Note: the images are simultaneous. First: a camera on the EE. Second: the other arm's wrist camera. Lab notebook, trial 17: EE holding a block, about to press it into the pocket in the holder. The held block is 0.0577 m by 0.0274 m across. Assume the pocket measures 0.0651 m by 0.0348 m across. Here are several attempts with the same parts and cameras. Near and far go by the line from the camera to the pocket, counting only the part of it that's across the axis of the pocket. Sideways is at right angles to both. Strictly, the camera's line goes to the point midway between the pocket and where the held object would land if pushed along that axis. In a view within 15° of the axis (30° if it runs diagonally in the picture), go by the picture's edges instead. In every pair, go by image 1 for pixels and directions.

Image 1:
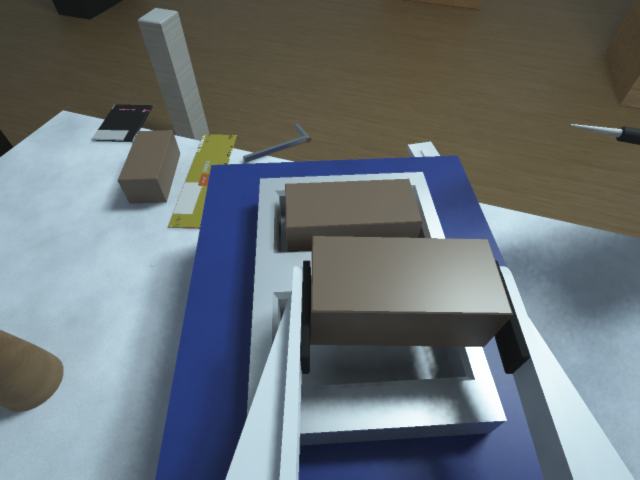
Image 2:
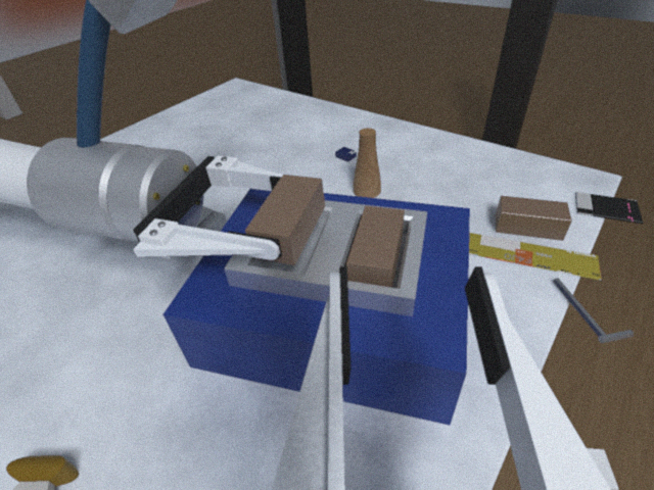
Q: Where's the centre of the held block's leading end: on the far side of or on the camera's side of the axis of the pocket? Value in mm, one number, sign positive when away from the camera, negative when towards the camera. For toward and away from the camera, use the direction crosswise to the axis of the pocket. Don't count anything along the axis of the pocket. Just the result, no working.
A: 6

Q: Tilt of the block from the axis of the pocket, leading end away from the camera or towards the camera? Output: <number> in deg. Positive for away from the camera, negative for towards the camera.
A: 1

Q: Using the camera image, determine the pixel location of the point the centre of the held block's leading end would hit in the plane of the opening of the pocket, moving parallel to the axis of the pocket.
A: x=388, y=323

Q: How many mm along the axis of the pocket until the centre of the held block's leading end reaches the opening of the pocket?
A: 11 mm

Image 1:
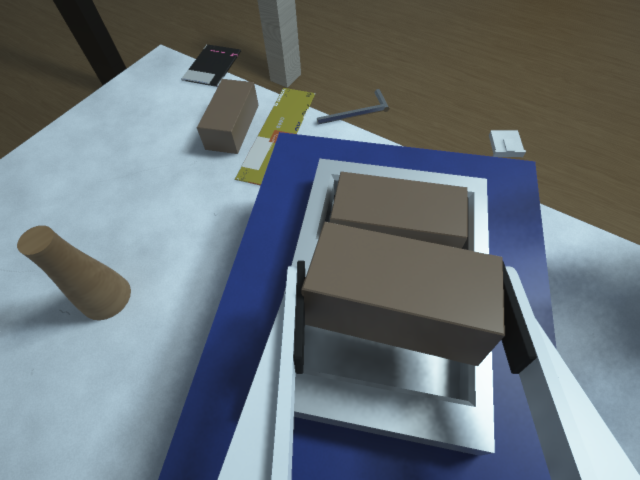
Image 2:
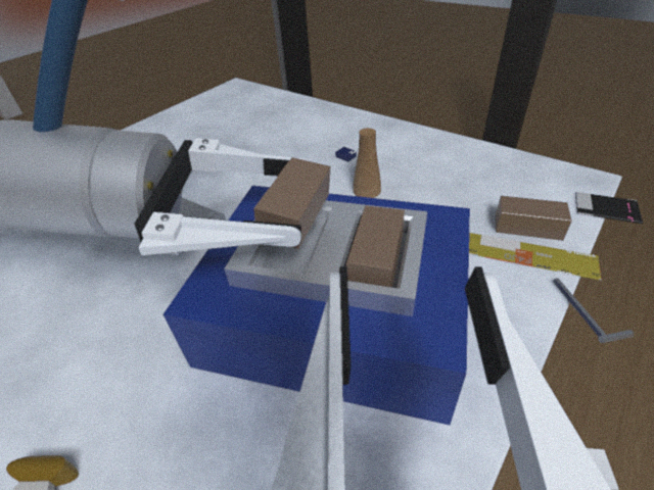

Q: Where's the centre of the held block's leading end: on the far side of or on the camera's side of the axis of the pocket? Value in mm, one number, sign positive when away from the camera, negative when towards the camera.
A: 4

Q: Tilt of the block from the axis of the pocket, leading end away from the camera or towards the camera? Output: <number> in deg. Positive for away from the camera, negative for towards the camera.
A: -7

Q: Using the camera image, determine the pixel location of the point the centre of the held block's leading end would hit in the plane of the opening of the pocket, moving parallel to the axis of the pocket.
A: x=387, y=327

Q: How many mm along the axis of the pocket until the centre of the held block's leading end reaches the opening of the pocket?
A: 18 mm

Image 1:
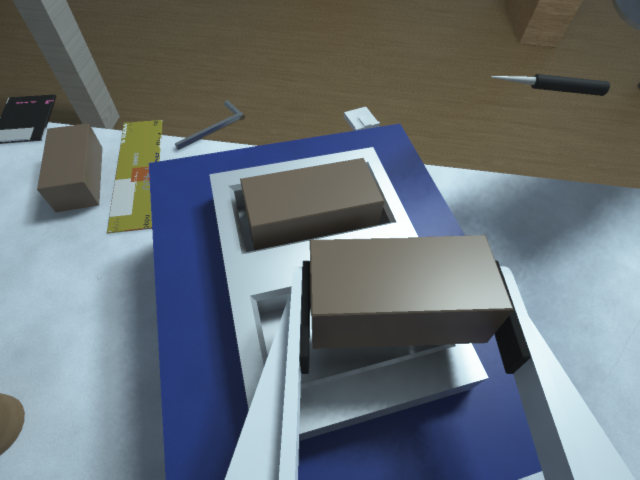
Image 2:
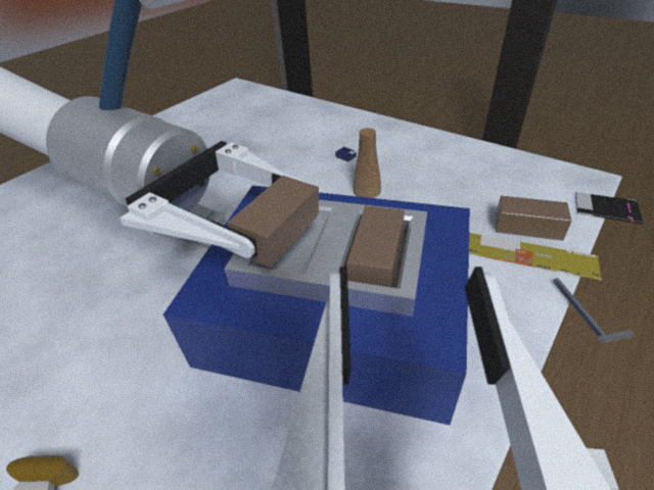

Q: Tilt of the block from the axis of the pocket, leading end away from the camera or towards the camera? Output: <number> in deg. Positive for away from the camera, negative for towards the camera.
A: -3

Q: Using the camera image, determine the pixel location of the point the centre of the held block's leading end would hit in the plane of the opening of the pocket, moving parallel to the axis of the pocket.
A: x=387, y=322

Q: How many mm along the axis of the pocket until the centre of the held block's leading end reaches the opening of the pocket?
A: 12 mm
